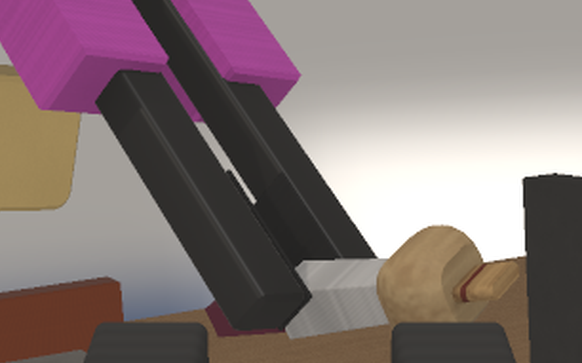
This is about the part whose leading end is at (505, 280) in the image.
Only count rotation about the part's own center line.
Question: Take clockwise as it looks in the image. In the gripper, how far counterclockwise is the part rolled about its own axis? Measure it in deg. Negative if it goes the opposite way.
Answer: +29
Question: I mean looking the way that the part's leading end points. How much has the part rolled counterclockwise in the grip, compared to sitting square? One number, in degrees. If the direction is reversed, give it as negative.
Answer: -29
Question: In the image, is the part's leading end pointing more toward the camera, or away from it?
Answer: toward
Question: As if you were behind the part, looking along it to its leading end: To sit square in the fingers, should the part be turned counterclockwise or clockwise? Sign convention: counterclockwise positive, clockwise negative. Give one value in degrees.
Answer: +29
